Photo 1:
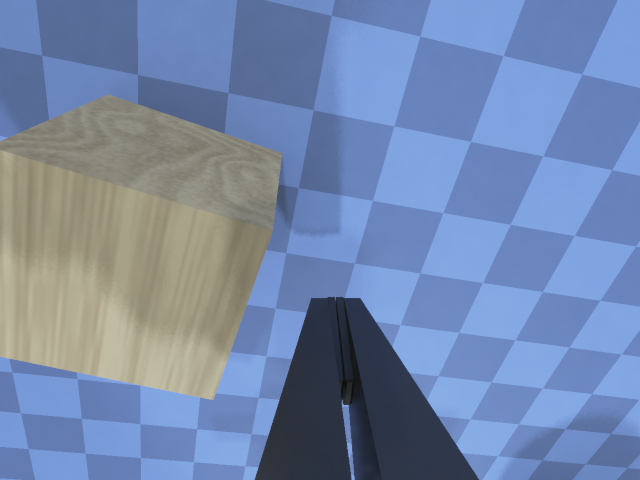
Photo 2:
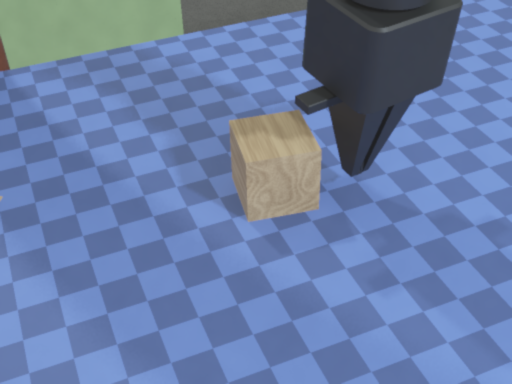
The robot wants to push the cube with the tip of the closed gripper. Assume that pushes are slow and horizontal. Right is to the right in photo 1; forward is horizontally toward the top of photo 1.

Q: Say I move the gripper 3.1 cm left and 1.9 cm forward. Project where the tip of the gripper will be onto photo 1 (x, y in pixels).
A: (215, 251)

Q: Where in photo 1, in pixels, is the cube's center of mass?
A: (158, 239)

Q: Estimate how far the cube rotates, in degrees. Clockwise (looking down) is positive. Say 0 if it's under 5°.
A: 0
